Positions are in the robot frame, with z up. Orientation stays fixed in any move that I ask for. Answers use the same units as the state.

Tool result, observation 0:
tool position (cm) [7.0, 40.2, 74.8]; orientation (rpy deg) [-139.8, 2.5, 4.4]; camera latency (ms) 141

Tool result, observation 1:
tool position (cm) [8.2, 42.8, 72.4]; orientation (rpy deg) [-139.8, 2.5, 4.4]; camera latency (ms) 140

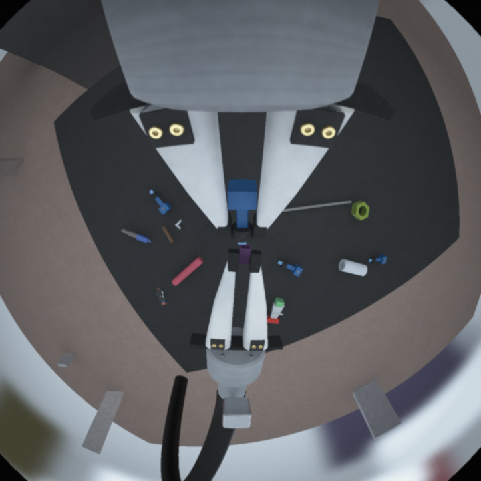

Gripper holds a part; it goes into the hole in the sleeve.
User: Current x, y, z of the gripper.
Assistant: [8.2, 42.8, 72.4]
